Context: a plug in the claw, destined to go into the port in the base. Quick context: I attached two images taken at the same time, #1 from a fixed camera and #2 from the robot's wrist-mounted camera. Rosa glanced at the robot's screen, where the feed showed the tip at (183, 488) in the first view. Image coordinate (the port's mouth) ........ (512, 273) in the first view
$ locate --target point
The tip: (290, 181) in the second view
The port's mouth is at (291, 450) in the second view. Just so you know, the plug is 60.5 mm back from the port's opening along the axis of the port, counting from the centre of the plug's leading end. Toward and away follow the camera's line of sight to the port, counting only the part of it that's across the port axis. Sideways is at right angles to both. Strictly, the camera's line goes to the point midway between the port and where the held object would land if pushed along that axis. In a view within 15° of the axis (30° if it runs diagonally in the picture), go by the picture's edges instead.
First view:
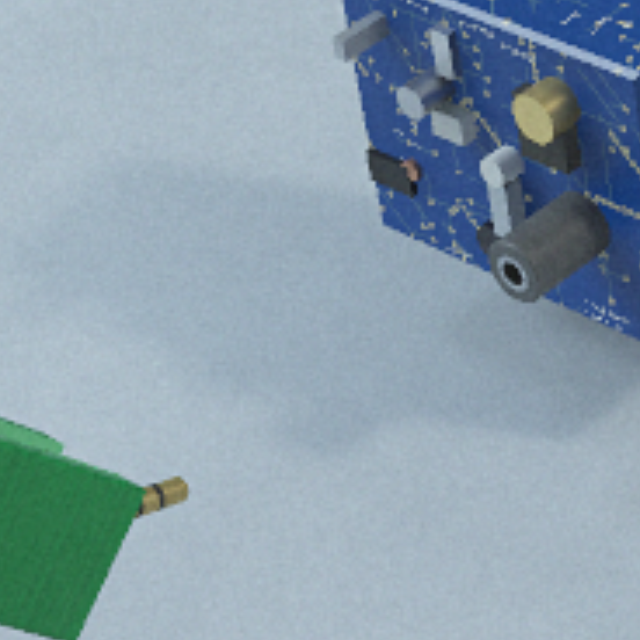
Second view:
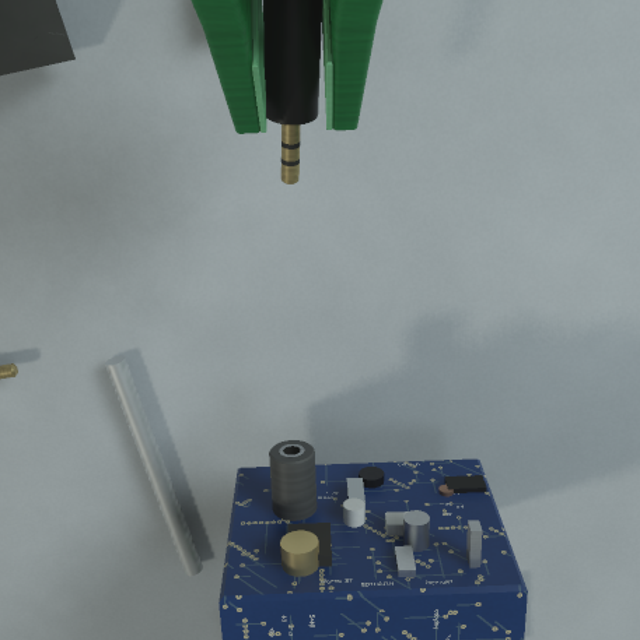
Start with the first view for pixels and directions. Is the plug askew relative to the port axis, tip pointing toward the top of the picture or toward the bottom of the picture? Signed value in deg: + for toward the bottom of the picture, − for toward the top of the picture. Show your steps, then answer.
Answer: Tip at (183, 488)
10 mm back along its center line: (121, 509)
If it were straight, that would be at (126, 529)
The difference has a component of 19.0 px toward the top of the picture
At about 7.76 px/mm, that's 19.0 / 7.76 = 2.4 mm
Its rear end leans asin(2.4 / 10) = 14° that way, so its tip points toward the bottom of the picture
=> 14
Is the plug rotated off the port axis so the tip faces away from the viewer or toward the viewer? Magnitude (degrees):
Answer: Away, 8°
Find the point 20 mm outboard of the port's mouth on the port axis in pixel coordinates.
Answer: (413, 345)
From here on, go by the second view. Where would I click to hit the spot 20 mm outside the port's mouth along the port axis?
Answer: (287, 369)
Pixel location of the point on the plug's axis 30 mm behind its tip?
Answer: (292, 25)
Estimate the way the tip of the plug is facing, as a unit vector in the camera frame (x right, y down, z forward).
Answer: [-0.04, 0.79, 0.61]
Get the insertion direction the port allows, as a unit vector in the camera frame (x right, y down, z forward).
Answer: [0.03, 0.93, 0.37]
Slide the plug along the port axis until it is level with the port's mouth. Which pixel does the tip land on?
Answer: (302, 453)
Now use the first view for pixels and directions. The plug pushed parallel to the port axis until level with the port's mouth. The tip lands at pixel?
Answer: (499, 259)
